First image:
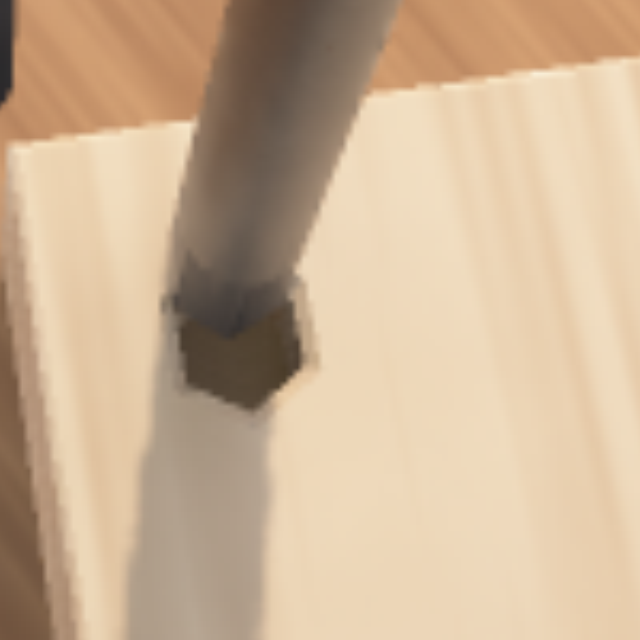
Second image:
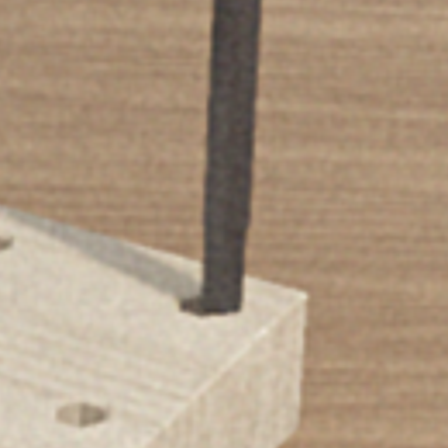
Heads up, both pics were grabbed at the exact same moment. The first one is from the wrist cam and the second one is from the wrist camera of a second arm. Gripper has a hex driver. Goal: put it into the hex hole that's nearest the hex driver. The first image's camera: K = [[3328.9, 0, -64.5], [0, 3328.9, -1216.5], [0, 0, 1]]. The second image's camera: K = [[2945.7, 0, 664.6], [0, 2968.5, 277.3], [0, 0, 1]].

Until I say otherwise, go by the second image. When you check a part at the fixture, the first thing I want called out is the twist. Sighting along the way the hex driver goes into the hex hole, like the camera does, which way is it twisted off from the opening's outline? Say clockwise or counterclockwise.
clockwise
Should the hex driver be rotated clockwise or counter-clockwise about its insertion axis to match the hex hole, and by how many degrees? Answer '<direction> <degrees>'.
counter-clockwise 8
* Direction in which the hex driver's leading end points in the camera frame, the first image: [-0.01, 0.59, 0.80]
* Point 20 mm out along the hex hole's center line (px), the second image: (209, 136)
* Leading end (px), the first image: (224, 273)
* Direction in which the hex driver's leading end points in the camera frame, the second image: [-0.11, 0.88, 0.47]
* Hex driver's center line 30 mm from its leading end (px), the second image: (234, 52)
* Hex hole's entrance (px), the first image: (240, 335)
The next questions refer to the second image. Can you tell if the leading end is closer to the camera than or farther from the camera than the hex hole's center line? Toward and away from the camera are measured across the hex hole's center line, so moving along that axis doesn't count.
Closer
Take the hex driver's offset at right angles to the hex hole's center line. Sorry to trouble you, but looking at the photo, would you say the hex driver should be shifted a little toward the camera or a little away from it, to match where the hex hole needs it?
away
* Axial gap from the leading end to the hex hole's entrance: 0.1 mm
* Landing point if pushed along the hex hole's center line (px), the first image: (224, 274)
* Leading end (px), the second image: (222, 306)
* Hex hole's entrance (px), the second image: (201, 302)
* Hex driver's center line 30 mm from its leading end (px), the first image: (291, 63)
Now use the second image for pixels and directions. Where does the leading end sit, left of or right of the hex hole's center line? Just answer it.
Right
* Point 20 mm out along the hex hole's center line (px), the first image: (284, 211)
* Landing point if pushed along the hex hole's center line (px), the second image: (222, 307)
